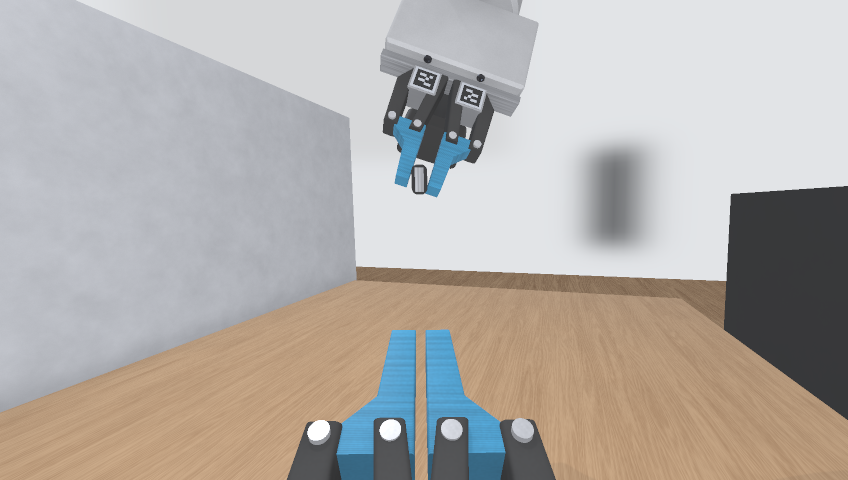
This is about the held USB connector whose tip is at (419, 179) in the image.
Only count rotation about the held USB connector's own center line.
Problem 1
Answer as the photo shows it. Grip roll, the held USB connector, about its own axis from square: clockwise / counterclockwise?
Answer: counterclockwise
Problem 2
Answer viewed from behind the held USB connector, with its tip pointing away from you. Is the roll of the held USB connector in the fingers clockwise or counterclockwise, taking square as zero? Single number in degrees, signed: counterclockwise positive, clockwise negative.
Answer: -19
